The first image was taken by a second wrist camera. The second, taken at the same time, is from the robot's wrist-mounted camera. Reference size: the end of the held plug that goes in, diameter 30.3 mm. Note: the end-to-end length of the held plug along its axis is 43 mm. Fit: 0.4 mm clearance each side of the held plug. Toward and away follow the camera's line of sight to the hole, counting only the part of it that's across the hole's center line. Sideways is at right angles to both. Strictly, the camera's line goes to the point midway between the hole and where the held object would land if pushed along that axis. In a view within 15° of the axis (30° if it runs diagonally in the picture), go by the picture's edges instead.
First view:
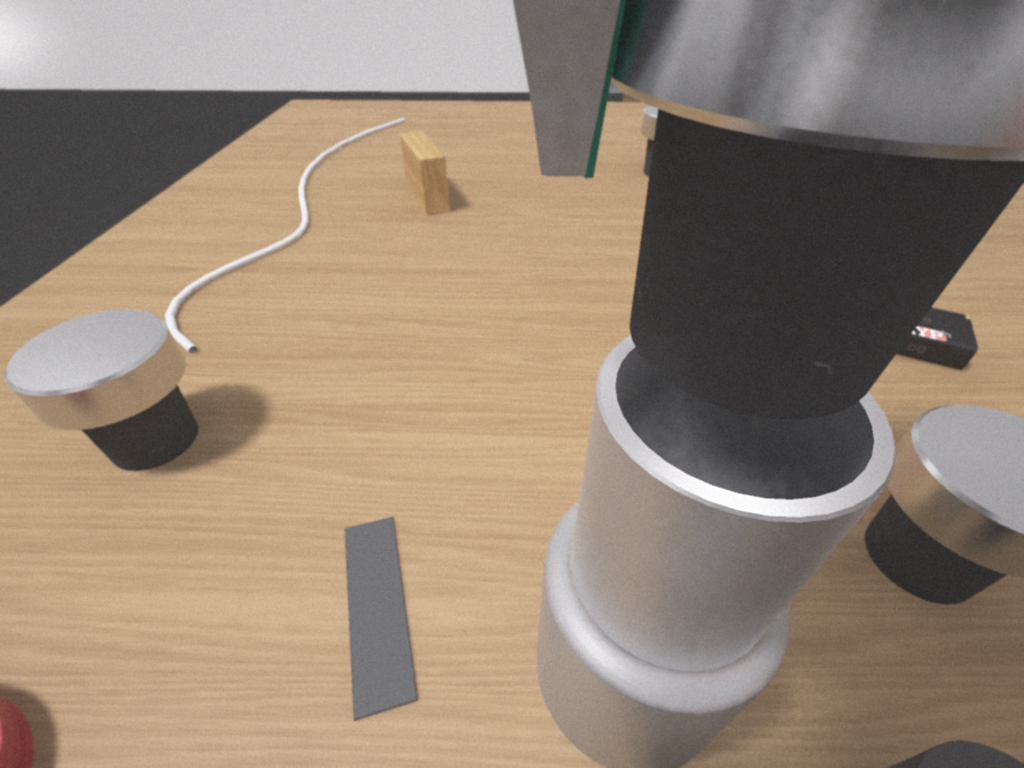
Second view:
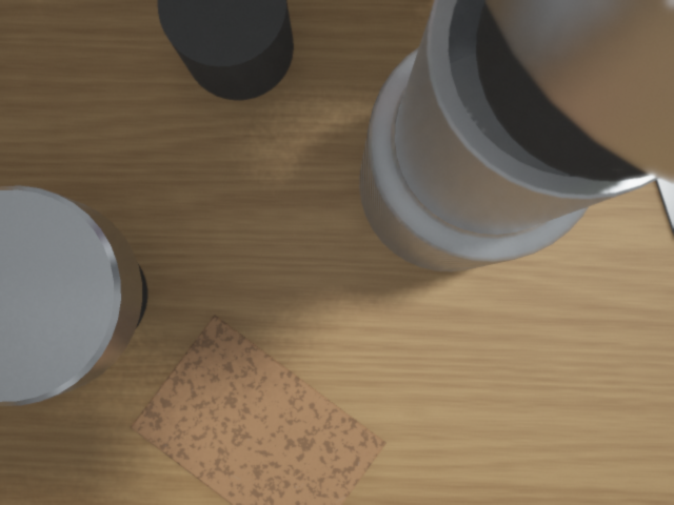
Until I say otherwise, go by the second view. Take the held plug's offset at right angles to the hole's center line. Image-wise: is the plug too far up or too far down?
Too far down
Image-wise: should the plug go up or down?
Up
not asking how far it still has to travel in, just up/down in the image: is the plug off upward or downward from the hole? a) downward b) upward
a
